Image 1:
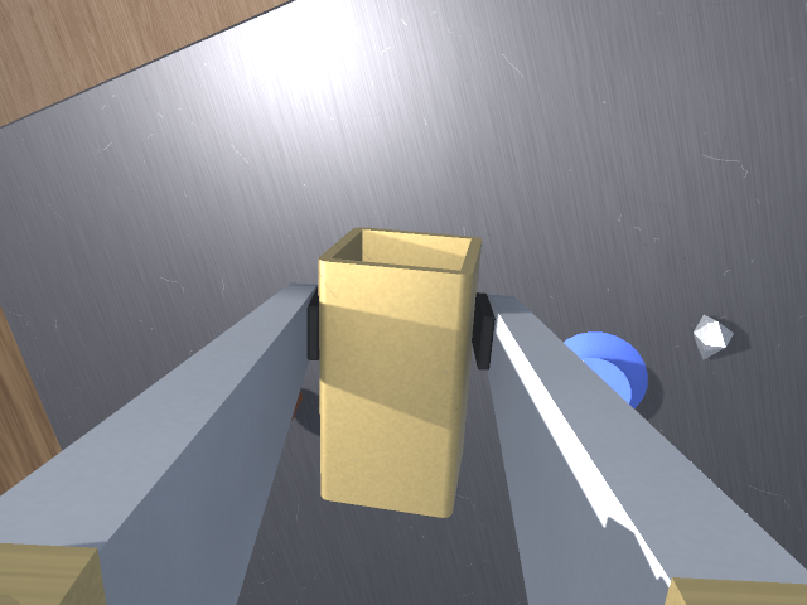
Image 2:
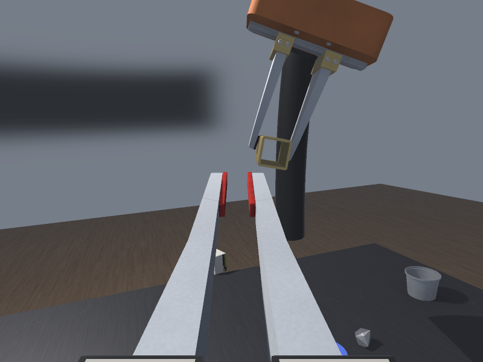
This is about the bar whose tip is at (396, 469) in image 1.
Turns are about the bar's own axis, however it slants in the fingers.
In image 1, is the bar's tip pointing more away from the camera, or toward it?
Away

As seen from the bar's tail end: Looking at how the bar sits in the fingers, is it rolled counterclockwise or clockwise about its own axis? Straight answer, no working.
Clockwise
